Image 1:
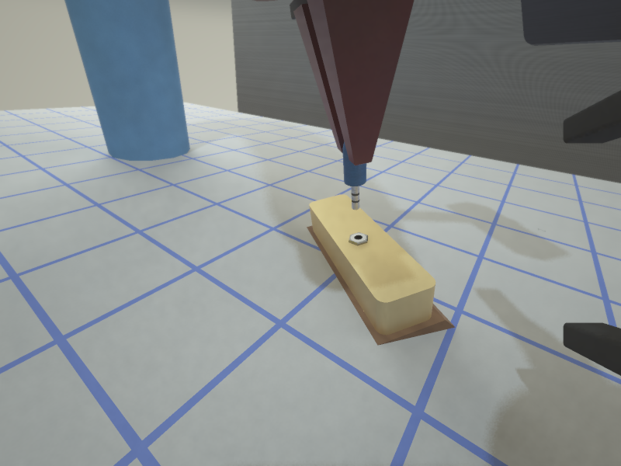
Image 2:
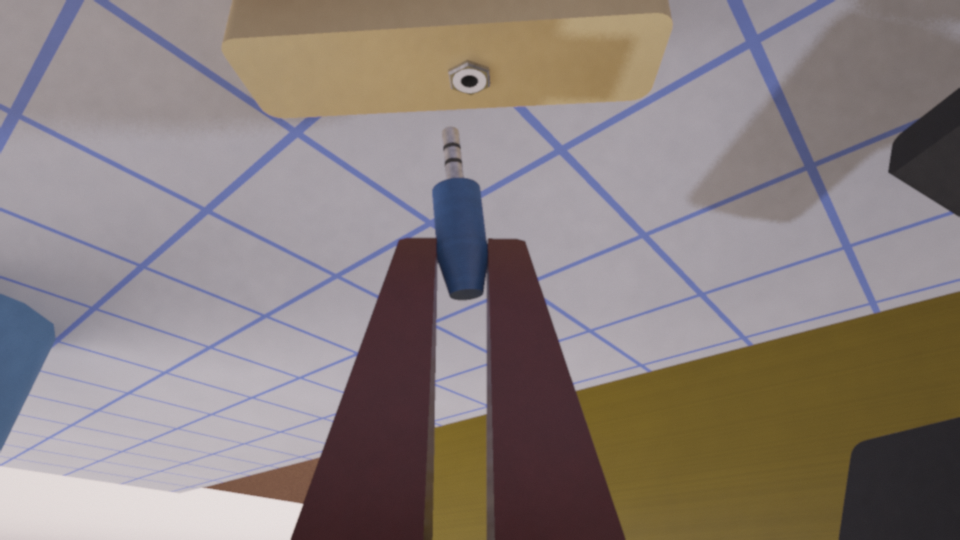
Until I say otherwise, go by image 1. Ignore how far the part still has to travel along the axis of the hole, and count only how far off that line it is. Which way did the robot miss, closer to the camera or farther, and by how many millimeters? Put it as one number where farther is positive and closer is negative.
+3.9 mm

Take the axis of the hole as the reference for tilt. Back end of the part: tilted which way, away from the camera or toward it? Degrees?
Toward the camera, 5°

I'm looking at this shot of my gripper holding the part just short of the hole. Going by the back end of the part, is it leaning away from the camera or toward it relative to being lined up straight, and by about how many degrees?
Toward the camera, 5°

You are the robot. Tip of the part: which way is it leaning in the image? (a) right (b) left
b
